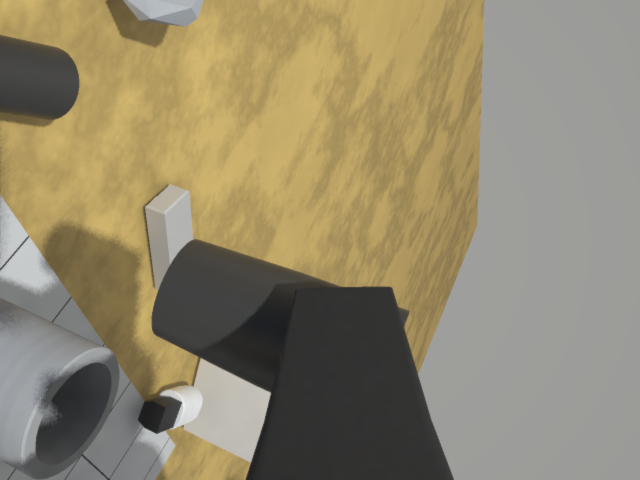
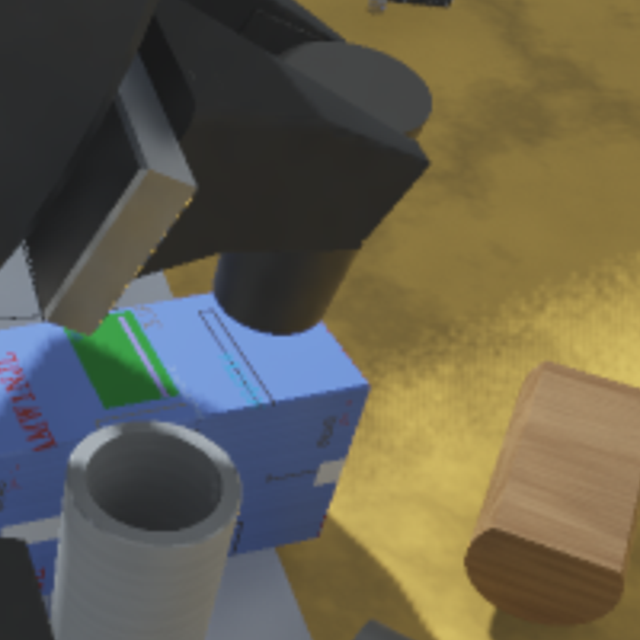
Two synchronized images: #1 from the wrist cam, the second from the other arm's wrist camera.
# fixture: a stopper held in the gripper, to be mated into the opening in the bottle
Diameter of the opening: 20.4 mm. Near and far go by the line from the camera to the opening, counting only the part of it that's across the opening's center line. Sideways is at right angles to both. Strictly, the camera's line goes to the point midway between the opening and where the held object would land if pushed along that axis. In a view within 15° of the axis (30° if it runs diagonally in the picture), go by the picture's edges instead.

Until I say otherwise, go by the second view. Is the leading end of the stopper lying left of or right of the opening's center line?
Right

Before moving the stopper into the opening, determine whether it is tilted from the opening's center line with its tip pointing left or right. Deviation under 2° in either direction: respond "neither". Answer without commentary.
Left

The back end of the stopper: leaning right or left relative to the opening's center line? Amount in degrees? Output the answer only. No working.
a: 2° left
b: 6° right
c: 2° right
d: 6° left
b

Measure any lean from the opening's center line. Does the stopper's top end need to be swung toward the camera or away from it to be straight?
The top end needs to be swung away from the camera.

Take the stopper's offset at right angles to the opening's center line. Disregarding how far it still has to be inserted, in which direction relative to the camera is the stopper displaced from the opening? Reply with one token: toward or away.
away
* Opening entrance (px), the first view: [75, 413]
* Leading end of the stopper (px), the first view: [178, 287]
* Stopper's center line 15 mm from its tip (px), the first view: [259, 320]
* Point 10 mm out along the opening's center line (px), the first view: [119, 435]
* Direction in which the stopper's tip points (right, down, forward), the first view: [-0.92, -0.35, 0.17]
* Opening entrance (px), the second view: [153, 479]
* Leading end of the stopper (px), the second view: [269, 294]
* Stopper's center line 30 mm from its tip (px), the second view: [331, 134]
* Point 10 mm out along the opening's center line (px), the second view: [162, 432]
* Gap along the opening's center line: 14.8 mm
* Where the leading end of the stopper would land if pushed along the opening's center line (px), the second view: [251, 366]
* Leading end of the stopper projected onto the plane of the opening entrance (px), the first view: [107, 257]
